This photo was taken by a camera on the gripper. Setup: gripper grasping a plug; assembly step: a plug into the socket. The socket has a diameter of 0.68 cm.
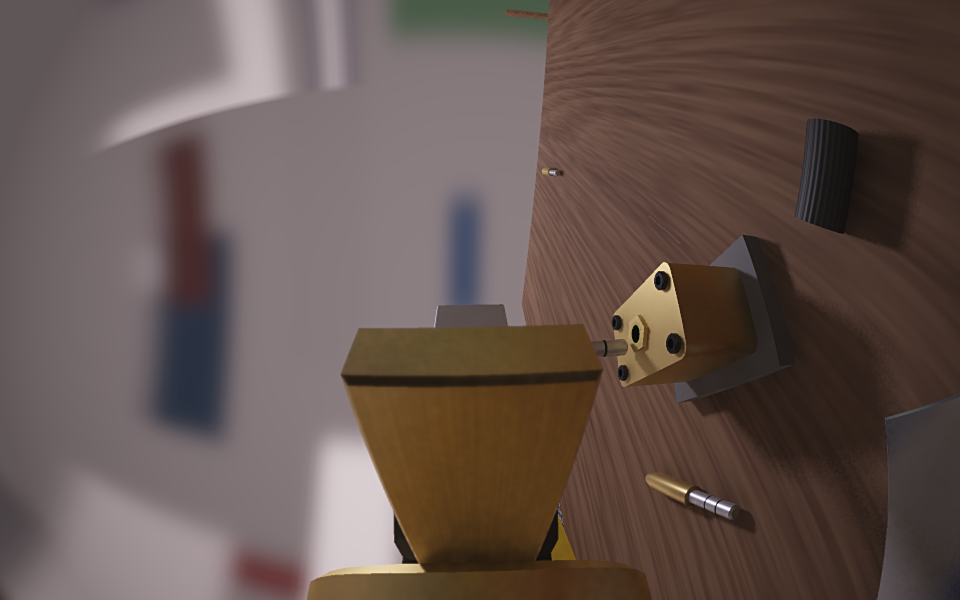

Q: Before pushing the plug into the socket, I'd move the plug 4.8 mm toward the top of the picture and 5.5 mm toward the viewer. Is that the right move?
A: Yes. It's already straight, so go ahead.
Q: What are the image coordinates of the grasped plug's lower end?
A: (625, 347)
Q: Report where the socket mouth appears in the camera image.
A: (635, 333)
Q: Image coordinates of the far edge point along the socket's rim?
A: (631, 334)
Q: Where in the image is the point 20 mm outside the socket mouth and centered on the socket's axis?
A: (585, 334)
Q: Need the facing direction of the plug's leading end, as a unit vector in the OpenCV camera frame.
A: [1.00, -0.02, 0.03]
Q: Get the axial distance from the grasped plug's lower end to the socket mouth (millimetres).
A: 1.5
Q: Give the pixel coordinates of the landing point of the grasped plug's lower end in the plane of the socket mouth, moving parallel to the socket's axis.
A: (629, 346)
